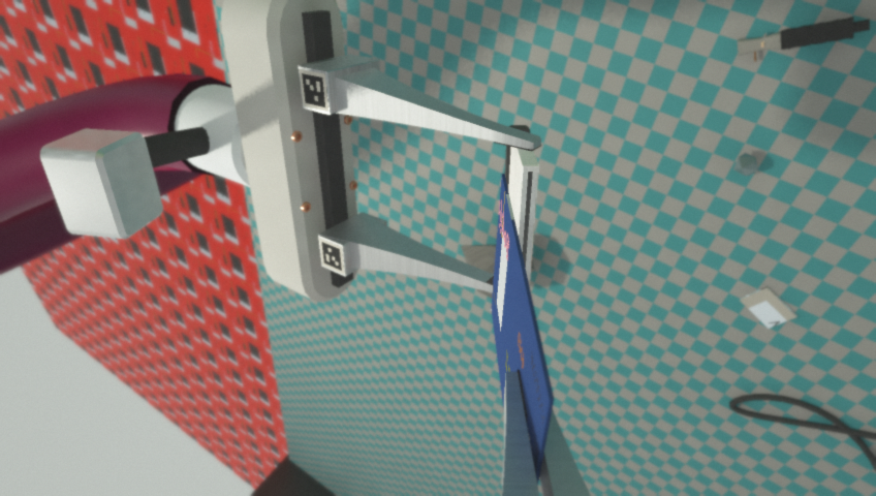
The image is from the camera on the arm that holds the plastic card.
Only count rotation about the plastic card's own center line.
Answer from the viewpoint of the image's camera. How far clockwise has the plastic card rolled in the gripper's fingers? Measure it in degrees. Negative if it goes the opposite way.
0
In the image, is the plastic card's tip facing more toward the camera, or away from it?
Away
